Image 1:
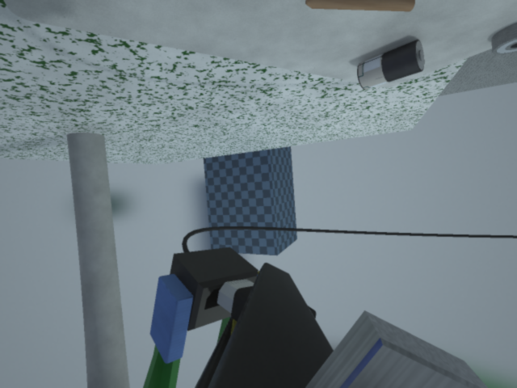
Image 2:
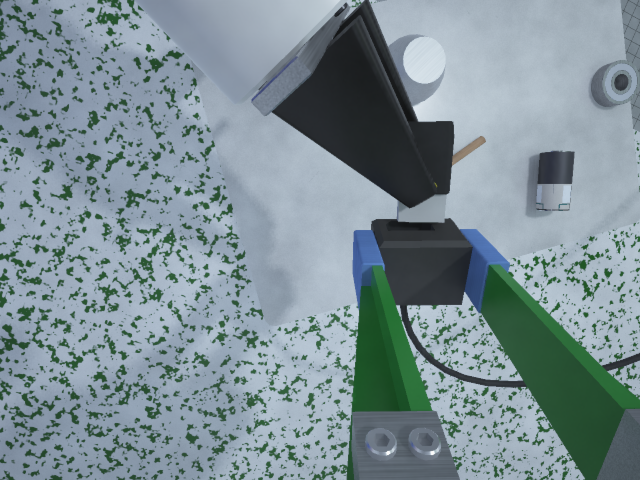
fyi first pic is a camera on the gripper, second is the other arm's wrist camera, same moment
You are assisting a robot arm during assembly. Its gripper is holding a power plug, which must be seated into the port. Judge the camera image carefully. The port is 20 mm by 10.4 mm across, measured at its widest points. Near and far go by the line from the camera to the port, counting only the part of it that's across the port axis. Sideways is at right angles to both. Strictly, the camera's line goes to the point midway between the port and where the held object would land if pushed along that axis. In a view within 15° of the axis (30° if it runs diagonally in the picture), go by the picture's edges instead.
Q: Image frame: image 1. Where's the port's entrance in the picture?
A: [223, 295]
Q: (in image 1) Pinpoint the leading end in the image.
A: [234, 289]
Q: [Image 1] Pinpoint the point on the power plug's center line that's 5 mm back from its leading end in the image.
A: [240, 293]
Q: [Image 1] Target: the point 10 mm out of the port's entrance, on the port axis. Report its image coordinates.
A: [235, 308]
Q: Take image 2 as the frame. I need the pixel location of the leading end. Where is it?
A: [419, 220]
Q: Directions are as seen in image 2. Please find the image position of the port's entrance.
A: [409, 225]
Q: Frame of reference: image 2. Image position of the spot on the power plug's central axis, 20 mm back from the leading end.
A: [422, 174]
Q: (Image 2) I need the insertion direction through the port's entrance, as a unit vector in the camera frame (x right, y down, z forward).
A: [0.01, 0.89, 0.45]
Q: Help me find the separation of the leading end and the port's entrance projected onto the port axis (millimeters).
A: 1.2
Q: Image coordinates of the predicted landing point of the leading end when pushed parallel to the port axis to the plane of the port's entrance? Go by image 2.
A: [418, 222]
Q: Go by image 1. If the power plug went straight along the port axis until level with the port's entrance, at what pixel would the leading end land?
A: [233, 288]
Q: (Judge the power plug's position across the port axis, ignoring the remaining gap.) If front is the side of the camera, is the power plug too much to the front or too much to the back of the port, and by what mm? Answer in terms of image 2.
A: Too much to the back, 4.0 mm.
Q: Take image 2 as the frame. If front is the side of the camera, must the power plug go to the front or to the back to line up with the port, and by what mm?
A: To the front, 4.0 mm.
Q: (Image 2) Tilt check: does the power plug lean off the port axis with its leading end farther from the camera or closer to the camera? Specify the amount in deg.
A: 12° closer
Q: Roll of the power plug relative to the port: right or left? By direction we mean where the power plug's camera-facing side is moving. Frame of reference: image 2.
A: Left
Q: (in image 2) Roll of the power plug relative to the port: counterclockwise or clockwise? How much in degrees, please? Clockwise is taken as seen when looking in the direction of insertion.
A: 4° clockwise
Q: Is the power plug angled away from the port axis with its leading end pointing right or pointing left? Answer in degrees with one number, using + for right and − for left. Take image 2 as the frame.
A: 3
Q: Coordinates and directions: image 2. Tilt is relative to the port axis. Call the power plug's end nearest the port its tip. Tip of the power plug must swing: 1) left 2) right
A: 1
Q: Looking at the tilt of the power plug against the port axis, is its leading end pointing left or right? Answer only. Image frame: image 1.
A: Left
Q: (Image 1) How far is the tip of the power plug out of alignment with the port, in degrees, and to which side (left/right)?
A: 9 degrees, left
